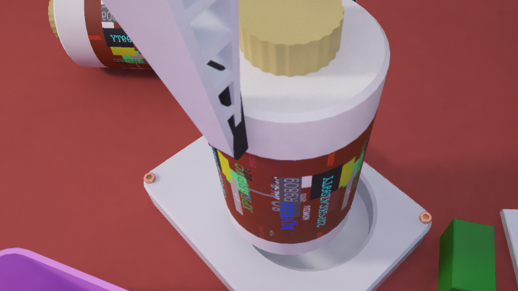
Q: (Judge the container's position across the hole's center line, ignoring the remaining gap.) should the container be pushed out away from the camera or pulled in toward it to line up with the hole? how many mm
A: pushed out away from the camera, 0.9 mm

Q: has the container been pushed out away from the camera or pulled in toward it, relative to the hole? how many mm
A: pulled in toward the camera, 0.9 mm

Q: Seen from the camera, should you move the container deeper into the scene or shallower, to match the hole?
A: Deeper

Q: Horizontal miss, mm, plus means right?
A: -10.4 mm

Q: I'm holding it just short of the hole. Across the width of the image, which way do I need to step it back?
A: To the right.
